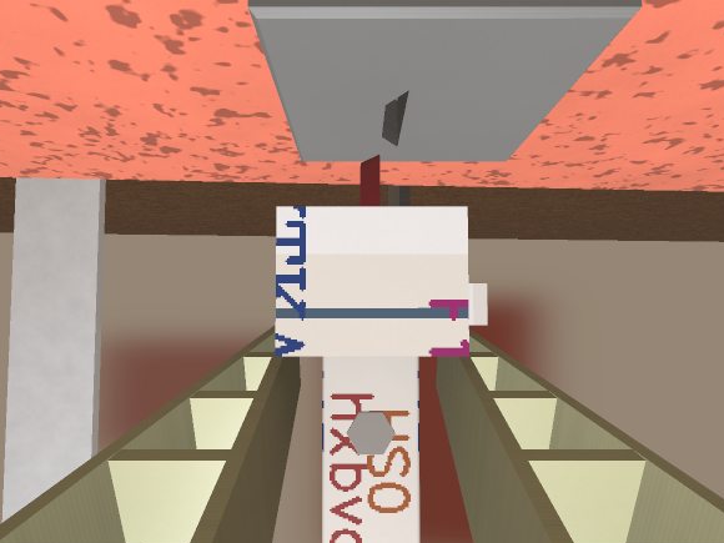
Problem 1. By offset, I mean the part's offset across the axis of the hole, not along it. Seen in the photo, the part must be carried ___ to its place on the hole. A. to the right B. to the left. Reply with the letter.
A
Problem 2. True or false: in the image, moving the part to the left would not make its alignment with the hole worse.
False
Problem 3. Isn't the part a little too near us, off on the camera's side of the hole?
Yes
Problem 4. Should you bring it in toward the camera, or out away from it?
Out away from it
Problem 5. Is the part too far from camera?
No
